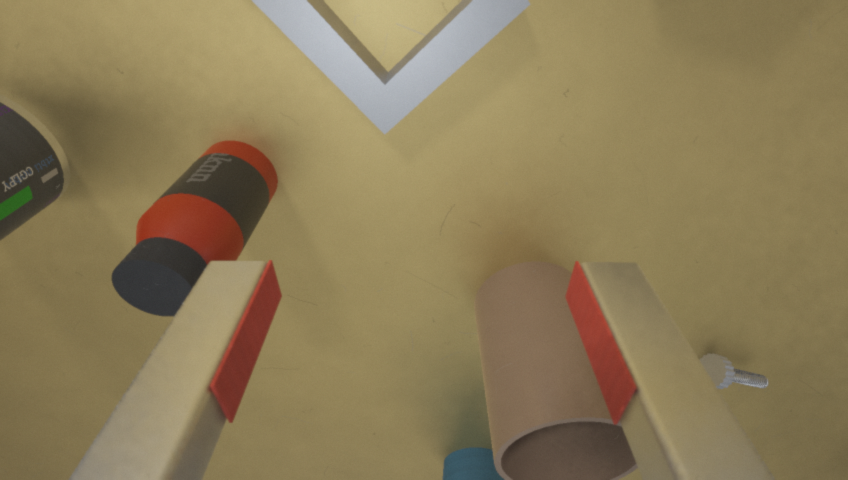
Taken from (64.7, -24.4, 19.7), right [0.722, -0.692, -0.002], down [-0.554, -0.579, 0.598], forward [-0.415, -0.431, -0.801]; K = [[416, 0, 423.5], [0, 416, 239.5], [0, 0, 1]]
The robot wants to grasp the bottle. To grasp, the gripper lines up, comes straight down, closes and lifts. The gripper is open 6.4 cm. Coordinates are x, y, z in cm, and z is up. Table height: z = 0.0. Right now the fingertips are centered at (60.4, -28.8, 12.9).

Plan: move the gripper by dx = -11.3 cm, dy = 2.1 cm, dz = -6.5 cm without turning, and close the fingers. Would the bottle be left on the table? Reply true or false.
true

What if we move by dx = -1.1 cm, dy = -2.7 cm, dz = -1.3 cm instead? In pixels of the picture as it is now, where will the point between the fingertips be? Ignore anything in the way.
(462, 319)

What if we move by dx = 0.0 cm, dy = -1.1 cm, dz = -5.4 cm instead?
(446, 187)

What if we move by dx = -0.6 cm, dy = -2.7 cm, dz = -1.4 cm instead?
(473, 309)

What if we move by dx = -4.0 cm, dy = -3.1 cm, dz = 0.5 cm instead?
(398, 423)

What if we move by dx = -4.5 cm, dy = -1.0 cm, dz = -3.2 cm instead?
(348, 301)

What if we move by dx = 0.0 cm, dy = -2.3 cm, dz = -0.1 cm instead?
(489, 328)

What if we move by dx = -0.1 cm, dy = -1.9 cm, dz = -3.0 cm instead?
(467, 247)
